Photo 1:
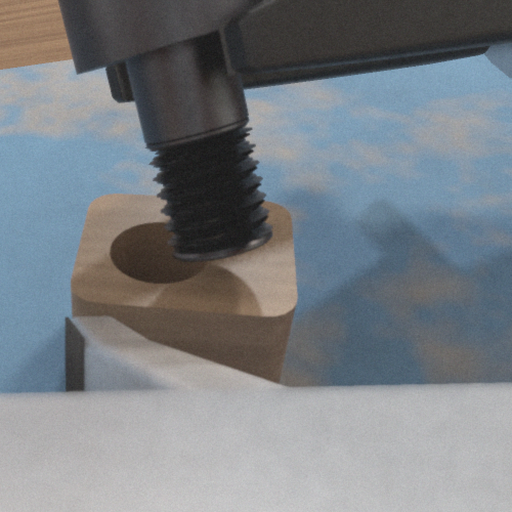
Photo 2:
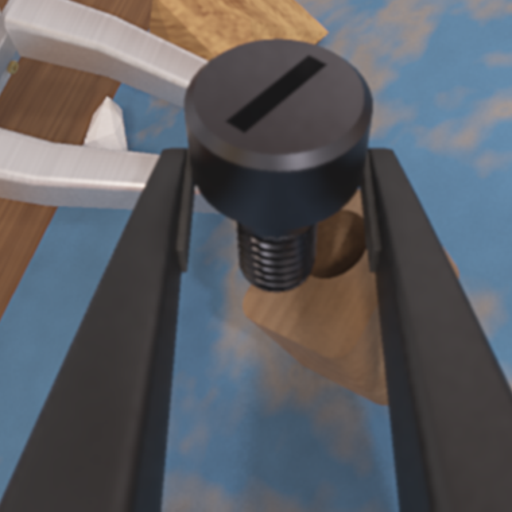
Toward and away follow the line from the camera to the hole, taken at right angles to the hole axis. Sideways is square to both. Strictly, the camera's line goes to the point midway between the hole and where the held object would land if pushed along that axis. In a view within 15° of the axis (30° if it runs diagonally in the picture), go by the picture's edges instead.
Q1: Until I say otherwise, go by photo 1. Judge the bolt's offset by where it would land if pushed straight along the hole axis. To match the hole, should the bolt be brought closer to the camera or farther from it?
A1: Farther
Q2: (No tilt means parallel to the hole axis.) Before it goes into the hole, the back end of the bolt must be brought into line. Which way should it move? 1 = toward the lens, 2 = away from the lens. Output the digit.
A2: 1
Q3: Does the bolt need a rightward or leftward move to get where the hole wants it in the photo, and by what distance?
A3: Leftward, 12 mm
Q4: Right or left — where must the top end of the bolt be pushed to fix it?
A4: It must be pushed to the right.
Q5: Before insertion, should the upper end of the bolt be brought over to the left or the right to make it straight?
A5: right
